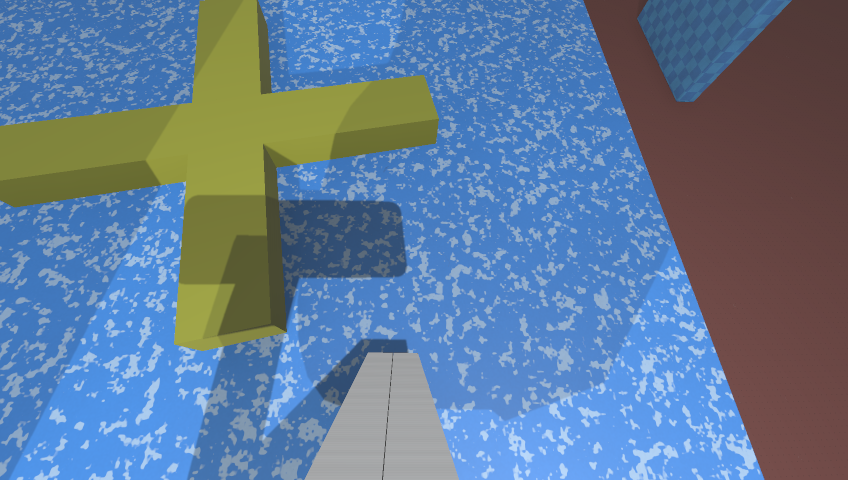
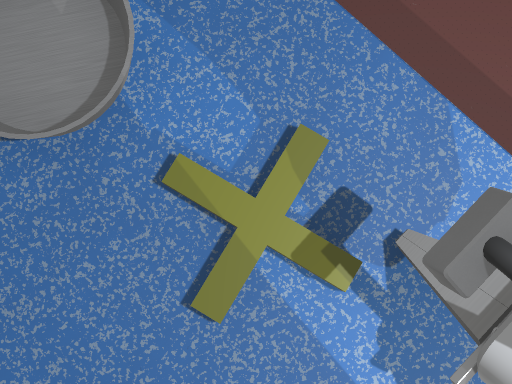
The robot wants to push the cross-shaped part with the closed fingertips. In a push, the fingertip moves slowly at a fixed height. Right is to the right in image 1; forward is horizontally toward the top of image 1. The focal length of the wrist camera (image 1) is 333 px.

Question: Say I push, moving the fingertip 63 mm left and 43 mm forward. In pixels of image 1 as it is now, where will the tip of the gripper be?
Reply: (204, 221)

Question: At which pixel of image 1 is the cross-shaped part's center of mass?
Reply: (235, 136)

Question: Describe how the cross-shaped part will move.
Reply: It slides, and turns clockwise by about 25° (seen from above).

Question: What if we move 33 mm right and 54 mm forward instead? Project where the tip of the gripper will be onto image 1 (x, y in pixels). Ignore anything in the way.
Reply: (494, 201)
